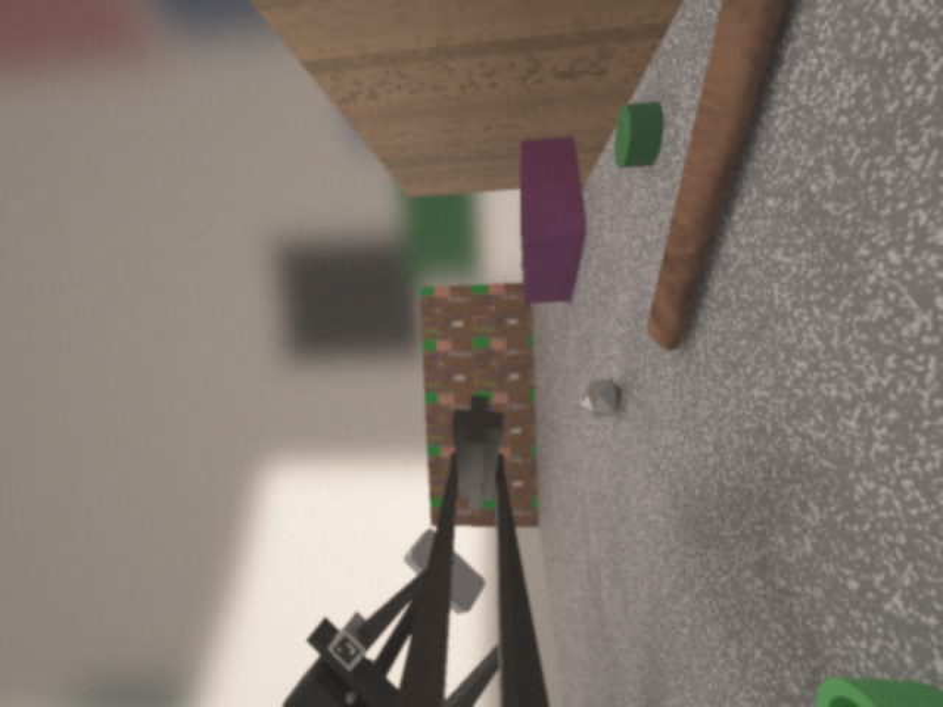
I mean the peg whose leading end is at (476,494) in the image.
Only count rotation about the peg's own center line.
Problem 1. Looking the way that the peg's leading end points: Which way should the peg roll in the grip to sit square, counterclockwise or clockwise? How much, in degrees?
counterclockwise, 4°
